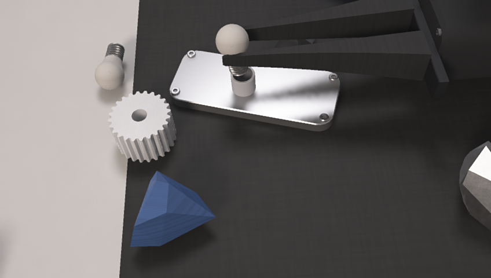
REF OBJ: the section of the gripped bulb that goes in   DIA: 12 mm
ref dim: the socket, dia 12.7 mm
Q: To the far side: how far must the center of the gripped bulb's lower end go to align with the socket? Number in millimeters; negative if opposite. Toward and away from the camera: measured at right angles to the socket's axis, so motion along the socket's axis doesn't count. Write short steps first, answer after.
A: Leading end at (239, 69), socket at (242, 73)
Gap along the axis ≈ 6.8 mm
Pushed straight in, it lands at (239, 76)
Its miss has a component of 2.4 px to the near side
Scale that way ≈ 1.2 px/mm
Offset = 2.4 / 1.2 = 2.0 mm
Answer: 2.0
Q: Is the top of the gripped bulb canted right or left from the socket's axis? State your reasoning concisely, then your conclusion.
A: Leading end at (239, 69)
30 mm back along its center line: (230, 34)
If it were straight, that would be at (235, 34)
The difference has a component of 4.9 px left
At about 1.75 px/mm, that's 4.9 / 1.75 = 2.8 mm
Its top leans asin(2.8 / 30) = 5° that way, so its leading end points right
Answer: Left
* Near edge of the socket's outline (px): (243, 81)
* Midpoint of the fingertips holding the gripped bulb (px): (221, 48)
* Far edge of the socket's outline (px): (241, 66)
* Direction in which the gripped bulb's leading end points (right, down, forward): [0.15, 0.57, 0.81]
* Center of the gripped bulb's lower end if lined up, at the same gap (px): (242, 66)
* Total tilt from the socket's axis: 5°
